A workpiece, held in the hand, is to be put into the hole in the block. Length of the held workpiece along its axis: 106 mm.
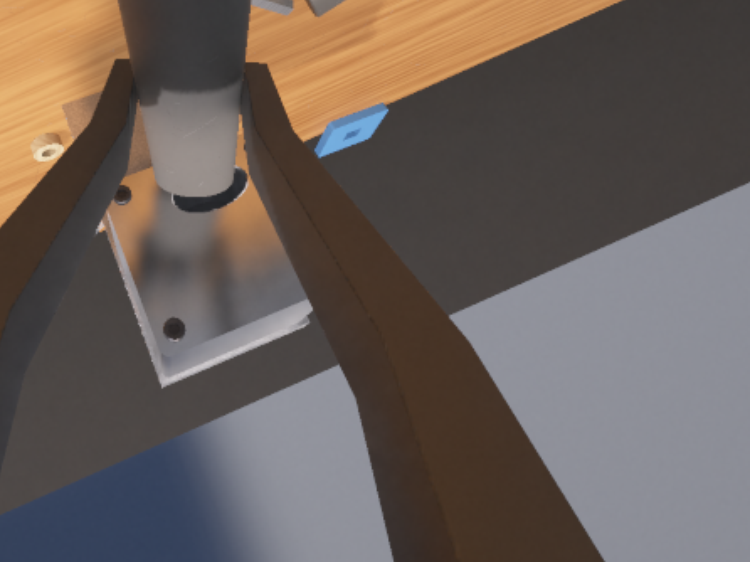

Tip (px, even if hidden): x=193, y=177
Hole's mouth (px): x=210, y=187
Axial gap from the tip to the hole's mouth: 2.5 mm
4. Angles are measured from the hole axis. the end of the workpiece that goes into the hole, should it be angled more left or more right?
left
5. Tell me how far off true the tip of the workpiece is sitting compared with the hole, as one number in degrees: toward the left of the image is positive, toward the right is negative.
-4°
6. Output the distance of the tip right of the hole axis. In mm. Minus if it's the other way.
-5.2
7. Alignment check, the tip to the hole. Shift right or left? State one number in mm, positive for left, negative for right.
-5.2
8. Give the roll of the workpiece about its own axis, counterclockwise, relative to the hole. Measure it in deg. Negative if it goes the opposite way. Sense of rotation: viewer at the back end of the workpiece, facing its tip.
-25
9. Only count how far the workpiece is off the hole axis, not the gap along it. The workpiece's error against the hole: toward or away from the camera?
Away
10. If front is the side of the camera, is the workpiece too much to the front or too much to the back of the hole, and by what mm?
Too much to the back, 1.3 mm.
